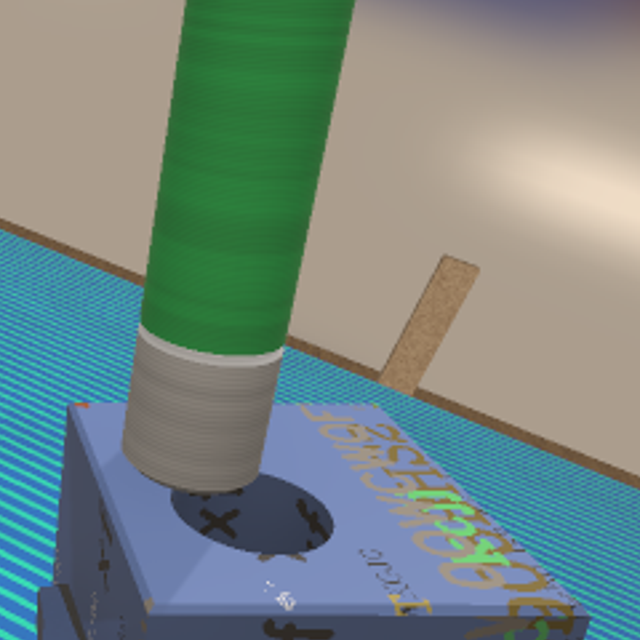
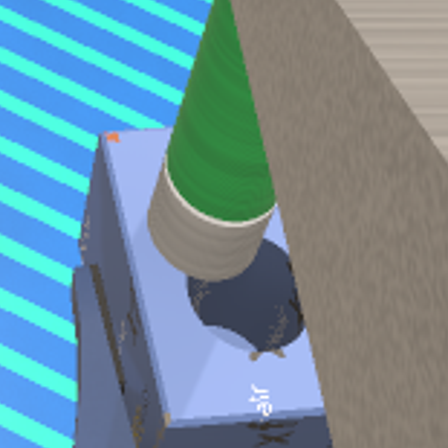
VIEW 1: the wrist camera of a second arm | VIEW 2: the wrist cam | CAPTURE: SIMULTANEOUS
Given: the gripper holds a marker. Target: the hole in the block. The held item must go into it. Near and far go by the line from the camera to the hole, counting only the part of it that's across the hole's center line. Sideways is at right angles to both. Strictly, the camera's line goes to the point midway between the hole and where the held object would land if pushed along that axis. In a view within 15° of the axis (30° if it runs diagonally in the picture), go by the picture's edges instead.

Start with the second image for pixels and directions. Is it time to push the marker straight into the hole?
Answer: Not yet. Shift the marker 6.6 mm right and 4.2 mm closer to the camera. Then guide it straight in.
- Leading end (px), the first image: (187, 464)
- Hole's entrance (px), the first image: (250, 508)
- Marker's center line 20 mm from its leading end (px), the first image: (222, 260)
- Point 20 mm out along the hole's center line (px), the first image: (286, 292)
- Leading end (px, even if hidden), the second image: (201, 231)
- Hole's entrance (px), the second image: (248, 290)
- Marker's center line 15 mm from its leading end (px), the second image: (226, 161)
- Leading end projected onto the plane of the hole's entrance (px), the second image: (200, 232)
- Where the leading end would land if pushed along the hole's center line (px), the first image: (187, 466)
